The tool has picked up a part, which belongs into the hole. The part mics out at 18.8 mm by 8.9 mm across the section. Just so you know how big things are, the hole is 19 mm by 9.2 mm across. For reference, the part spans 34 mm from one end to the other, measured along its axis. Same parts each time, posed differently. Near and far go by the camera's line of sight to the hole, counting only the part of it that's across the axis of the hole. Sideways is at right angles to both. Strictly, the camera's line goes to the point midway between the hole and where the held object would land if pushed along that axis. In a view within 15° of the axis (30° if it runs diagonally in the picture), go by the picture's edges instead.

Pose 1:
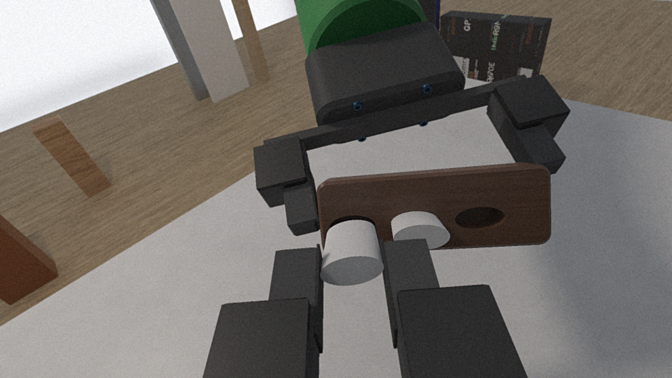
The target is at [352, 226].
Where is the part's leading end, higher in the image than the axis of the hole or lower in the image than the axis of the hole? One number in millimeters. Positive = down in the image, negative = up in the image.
-0.1
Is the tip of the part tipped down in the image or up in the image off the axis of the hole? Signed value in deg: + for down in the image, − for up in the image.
-5
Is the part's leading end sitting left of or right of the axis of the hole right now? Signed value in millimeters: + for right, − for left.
0.0
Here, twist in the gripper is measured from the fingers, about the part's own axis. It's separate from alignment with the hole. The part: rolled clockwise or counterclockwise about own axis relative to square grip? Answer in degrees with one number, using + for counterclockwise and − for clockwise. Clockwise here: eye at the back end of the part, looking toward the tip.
+5
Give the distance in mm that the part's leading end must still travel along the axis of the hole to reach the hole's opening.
Unclear from nearly end-on: probably 2 to 17 mm. A side view would settle it.

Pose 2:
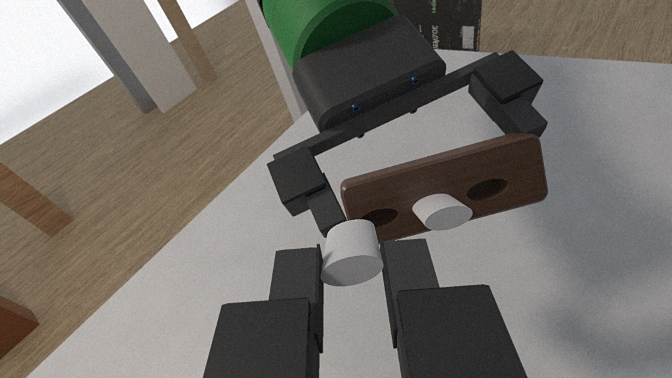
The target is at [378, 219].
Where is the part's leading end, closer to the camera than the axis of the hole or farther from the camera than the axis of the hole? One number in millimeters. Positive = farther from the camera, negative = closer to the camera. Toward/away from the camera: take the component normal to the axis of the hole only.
-5.5
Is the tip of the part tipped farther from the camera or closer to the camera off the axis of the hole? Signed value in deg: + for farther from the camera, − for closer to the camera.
-1
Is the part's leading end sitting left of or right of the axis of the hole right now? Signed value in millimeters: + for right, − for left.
-12.7
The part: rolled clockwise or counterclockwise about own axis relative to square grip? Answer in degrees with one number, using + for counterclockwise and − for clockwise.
+10
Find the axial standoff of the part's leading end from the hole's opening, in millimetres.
22.8

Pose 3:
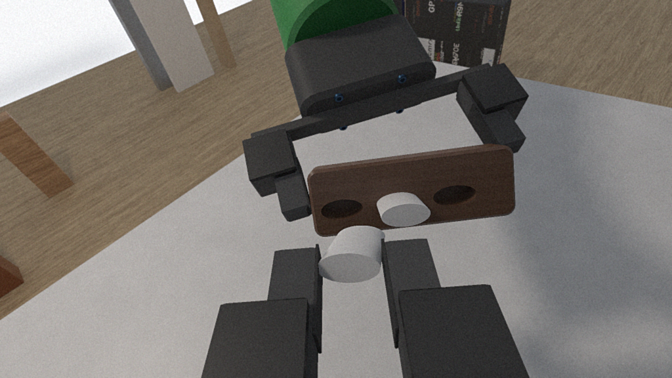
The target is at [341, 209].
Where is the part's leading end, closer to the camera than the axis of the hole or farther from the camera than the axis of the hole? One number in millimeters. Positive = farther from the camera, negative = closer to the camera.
+5.3
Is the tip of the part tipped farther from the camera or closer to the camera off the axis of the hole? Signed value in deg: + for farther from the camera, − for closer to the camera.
+3
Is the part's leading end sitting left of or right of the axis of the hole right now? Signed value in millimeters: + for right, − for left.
+7.7
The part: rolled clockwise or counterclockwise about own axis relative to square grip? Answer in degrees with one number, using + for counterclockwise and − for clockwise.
-1
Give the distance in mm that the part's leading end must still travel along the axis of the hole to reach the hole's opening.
Unclear from nearly end-on: probably 15 to 32 mm. A side view would settle it.

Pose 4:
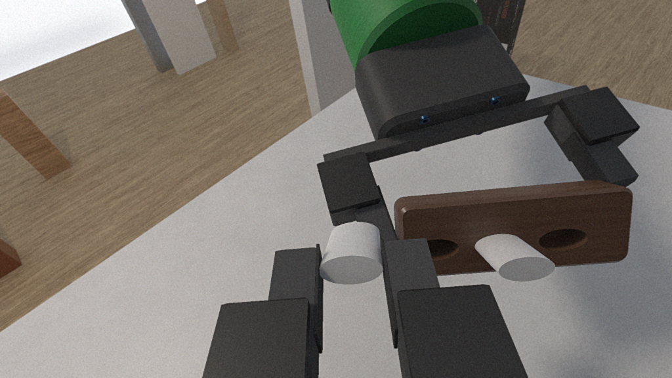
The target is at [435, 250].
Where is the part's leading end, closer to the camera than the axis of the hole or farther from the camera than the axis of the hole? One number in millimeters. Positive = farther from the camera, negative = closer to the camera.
-20.4
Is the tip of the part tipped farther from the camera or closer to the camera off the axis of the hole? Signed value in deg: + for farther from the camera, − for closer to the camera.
+3
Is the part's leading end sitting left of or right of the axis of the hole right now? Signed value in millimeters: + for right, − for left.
-27.2
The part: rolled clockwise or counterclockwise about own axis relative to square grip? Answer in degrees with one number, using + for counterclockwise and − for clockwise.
0
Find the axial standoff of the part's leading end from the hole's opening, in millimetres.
5.5

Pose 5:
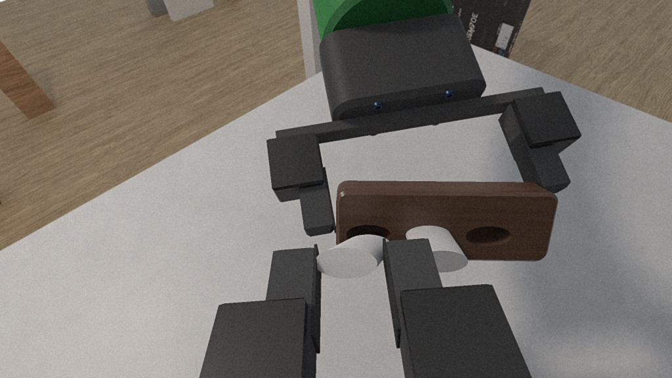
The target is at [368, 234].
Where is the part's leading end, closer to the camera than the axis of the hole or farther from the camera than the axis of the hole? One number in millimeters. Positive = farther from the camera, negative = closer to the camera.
-1.9
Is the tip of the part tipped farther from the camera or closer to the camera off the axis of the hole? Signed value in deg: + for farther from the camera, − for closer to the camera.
+20
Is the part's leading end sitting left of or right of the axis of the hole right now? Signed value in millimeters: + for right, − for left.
-1.0
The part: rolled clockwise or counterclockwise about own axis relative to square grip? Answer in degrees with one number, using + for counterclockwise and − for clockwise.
-2
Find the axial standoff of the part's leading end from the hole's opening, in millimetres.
13.9

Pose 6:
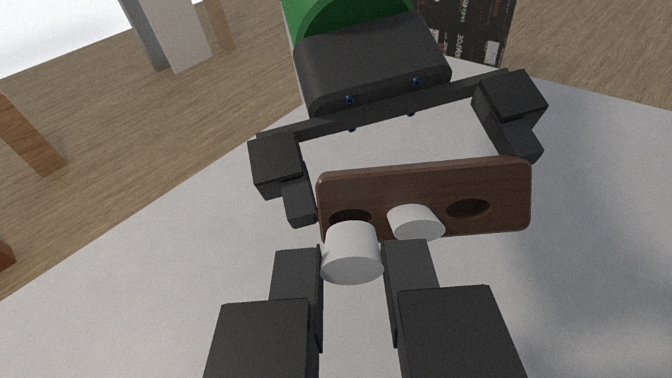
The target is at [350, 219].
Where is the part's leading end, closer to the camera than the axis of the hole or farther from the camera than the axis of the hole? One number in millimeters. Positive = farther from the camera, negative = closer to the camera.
0.0
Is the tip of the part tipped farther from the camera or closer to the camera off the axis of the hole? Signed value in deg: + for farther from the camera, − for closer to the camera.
0
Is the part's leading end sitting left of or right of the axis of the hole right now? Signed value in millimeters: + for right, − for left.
0.0
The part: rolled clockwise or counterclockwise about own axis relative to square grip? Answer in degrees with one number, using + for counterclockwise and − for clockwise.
0
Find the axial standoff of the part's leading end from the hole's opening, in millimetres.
15.5
